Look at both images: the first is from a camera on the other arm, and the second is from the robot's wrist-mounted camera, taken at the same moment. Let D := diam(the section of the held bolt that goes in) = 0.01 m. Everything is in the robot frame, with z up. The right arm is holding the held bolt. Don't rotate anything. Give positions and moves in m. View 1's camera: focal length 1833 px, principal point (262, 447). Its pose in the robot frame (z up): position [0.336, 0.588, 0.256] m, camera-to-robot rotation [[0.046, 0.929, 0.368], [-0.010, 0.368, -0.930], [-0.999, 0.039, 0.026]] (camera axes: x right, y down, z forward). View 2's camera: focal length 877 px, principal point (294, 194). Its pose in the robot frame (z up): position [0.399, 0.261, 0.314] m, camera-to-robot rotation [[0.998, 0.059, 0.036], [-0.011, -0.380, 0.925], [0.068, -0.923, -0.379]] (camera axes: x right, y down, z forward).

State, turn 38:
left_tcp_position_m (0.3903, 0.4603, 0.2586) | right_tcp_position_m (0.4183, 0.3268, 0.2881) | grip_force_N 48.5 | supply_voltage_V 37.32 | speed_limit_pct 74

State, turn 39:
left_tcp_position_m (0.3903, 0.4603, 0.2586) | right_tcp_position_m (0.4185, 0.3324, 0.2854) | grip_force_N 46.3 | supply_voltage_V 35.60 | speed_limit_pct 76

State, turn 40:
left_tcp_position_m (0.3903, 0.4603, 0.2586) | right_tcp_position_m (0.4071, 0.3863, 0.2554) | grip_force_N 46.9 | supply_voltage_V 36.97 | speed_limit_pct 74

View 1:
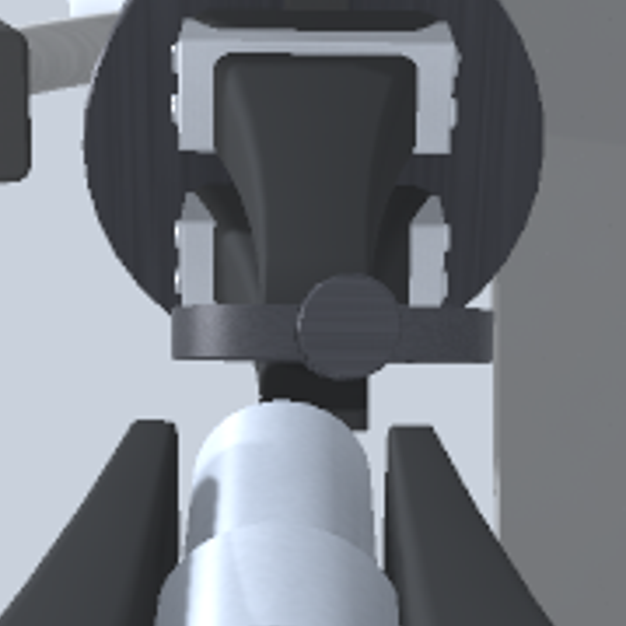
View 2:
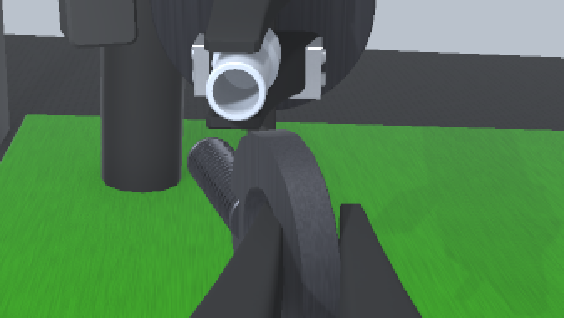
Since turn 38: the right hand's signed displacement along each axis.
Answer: (-0.0112, 0.0595, -0.0327)
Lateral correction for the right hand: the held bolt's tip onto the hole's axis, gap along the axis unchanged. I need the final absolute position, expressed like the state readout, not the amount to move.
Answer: (0.4093, 0.3861, 0.2614)
